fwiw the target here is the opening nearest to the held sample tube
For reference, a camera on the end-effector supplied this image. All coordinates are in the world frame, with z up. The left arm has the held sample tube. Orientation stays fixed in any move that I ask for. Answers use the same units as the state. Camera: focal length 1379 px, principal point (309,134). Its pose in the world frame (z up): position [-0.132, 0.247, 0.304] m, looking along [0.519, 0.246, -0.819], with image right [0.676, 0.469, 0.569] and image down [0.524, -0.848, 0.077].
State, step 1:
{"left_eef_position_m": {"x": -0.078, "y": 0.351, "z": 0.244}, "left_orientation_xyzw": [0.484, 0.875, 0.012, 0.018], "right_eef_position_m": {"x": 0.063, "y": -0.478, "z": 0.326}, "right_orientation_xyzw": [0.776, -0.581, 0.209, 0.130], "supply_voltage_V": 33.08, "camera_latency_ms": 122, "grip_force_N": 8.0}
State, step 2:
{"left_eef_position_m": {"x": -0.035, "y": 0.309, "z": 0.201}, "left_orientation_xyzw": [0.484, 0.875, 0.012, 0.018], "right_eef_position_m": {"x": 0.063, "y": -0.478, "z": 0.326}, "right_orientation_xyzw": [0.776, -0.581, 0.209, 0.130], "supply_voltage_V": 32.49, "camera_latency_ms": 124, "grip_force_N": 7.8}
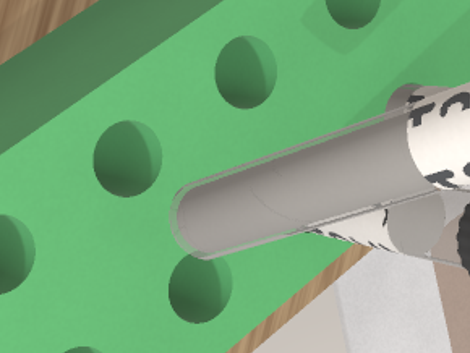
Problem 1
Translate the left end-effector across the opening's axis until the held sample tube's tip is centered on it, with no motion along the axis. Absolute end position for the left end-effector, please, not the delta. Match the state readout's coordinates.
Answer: {"x": -0.041, "y": 0.315, "z": 0.201}
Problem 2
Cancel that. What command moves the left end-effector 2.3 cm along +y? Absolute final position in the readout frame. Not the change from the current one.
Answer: {"x": -0.035, "y": 0.332, "z": 0.201}
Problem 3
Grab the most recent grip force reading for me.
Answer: 7.8 N
